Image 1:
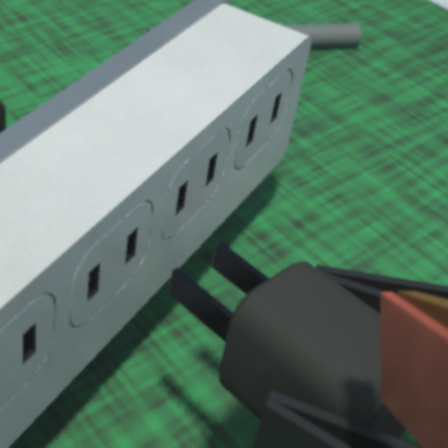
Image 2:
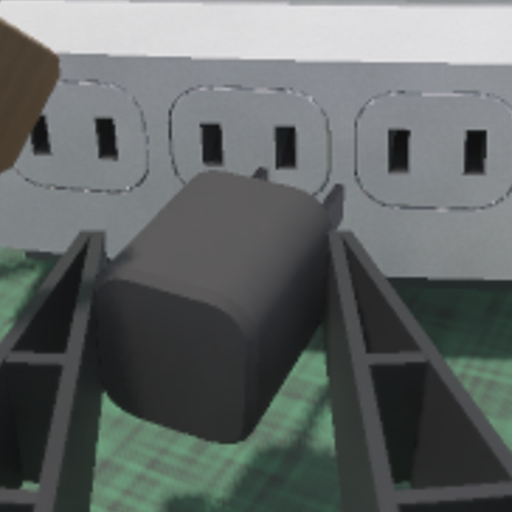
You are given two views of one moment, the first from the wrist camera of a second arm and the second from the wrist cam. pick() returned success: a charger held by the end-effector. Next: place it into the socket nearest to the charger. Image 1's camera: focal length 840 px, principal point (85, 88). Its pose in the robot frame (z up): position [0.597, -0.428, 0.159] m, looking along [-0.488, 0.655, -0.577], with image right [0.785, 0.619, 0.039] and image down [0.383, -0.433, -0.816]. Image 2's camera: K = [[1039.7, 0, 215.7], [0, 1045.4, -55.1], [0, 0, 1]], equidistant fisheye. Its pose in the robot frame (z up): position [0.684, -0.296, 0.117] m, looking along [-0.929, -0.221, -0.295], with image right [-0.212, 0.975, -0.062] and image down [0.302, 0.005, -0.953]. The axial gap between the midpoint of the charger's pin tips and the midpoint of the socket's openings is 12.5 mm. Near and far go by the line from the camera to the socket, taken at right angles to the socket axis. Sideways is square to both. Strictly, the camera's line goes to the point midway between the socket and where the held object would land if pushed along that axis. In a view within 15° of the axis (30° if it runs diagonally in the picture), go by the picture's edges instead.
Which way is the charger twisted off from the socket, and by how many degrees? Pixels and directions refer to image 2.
Clockwise, 4°

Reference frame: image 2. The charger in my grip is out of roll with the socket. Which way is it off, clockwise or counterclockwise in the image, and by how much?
Clockwise, by 4°.

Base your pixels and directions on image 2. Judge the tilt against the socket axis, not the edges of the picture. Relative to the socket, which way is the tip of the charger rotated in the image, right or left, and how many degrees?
Right, 12 degrees

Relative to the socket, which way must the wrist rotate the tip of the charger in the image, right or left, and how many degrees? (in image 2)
Left, 12 degrees

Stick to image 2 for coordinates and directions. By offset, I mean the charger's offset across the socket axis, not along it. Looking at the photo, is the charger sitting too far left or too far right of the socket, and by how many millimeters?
Too far right, 11 mm

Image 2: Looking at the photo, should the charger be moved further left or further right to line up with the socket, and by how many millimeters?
Further left, 11 mm

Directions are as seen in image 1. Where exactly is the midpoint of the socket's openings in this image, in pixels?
(113, 263)

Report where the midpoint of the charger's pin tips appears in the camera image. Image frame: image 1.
(194, 266)

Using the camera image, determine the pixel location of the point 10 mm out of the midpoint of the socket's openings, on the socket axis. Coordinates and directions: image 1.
(154, 288)

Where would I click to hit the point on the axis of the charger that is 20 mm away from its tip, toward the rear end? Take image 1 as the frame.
(270, 328)

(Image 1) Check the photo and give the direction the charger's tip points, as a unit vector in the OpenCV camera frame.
[-0.63, -0.45, 0.63]

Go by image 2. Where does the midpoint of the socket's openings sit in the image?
(248, 146)

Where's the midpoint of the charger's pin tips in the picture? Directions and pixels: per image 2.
(301, 192)

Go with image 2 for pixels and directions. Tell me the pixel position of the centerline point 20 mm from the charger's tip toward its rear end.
(252, 257)

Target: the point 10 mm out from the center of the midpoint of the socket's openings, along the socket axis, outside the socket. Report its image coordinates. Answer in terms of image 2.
(237, 176)

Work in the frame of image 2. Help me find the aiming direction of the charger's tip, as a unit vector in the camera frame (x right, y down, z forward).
[0.42, -0.27, 0.87]

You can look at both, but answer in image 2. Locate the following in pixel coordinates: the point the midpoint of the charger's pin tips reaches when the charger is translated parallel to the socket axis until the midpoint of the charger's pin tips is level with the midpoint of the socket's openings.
(312, 153)

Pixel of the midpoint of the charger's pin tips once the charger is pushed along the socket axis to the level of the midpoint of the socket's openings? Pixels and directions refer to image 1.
(143, 237)

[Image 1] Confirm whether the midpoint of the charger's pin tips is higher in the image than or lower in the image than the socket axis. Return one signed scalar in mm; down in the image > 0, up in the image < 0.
-8

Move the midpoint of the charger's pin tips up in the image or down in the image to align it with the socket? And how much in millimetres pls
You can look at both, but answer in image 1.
8 mm down

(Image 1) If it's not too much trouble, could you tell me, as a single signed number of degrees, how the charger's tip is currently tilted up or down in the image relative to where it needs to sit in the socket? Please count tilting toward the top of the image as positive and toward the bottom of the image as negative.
+9°

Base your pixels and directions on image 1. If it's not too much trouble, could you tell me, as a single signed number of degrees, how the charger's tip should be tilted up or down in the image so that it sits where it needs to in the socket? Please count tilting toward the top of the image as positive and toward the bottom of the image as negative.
-9°
